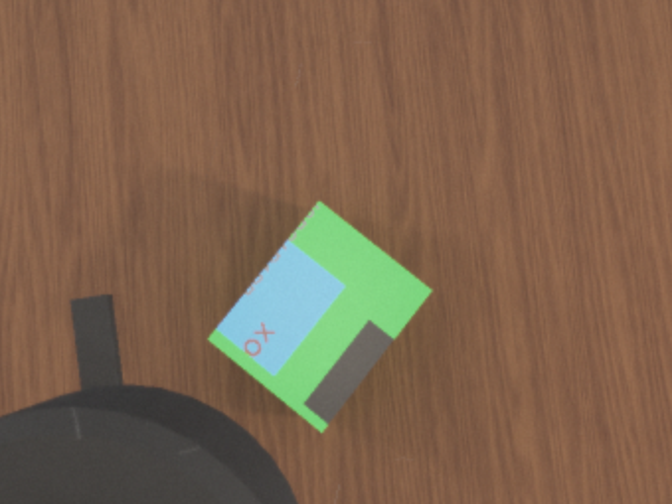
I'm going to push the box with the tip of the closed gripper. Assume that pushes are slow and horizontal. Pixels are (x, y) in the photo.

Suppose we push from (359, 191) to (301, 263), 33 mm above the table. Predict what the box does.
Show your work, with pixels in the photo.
In the photo, it goes mostly down.
The center of mass is at (319, 314).
The push's line passes left of the center of mass.
Pushing down, left of the center of mass, turns it counterclockwise.
Answer: It slides, and turns counterclockwise by about 20° (seen from above).
